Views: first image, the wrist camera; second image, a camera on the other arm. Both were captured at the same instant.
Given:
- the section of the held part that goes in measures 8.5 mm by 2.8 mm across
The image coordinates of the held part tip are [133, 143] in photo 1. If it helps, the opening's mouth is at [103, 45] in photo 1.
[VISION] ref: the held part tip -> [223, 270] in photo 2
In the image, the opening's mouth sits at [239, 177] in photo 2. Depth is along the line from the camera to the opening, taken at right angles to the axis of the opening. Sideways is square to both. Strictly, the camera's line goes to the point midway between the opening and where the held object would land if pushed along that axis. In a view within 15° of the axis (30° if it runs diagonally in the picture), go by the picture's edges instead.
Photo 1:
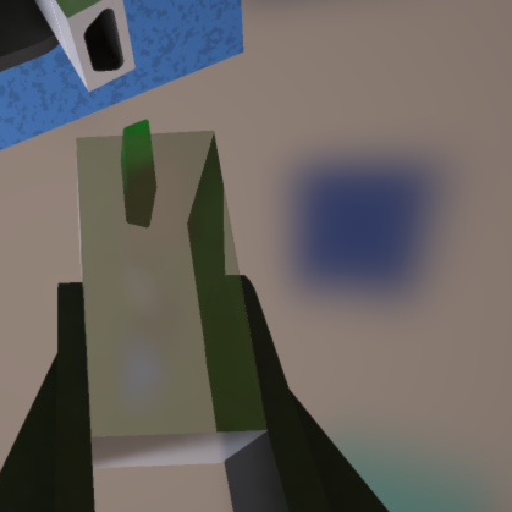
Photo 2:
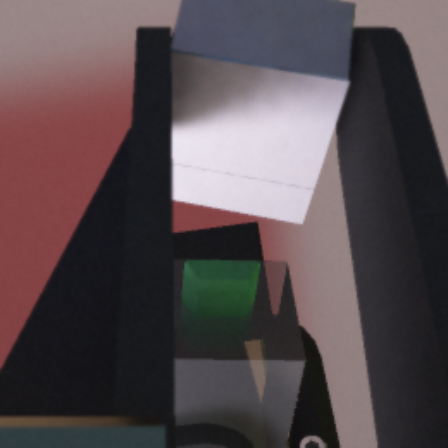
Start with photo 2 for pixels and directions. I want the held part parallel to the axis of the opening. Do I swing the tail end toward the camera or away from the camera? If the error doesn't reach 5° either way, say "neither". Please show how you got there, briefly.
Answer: Tip at [223, 270]
20 mm back along its center line: [209, 380]
If it were straight, that would be at [214, 326]
The difference has a component of 56.2 px toward the camera
At about 8.12 px/mm, that's 56.2 / 8.12 = 6.9 mm
Its tail end leans asin(6.9 / 20) = 20° that way, so its tip points away from the camera
=> away
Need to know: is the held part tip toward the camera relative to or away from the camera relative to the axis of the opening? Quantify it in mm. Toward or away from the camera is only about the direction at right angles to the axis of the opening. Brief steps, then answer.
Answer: Photo 2: tip at [223, 270], opening at [239, 177]
Photo 1: tip at [133, 143], opening at [103, 45]
Let g be the gap along the axis, d the offset away from photo 2's camera, and s the offset to the right in photo 2
s ≈ -0.1 mm
In photo 2 it looks 10.2 mm out along the axis: 0.46 g - 0.89 d = 10.2
In photo 1 it looks 10.8 mm out along the axis: 0.71 g + 0.18 d - 0.68 s = 10.8
Solving: g = 15.9 mm, d = -3.2 mm
=> toward, 3.2 mm
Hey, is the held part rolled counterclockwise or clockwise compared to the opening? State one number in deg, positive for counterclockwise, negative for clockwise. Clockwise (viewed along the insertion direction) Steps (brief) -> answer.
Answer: Across its tip, its midline runs from [185, 269] to [261, 270]
Matched to the opening, that would run from [186, 263] to [261, 276]
So it's rolled about 12° clockwise
=> -12
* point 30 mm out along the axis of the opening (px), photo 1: [216, 220]
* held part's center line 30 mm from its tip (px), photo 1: [159, 392]
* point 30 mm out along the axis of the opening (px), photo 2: [221, 286]
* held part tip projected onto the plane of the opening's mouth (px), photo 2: [233, 207]
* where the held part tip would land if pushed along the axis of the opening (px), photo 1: [81, 57]
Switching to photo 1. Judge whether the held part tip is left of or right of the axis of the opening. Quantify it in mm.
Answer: left, 3.2 mm
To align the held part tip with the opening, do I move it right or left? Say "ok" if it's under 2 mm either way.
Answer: right
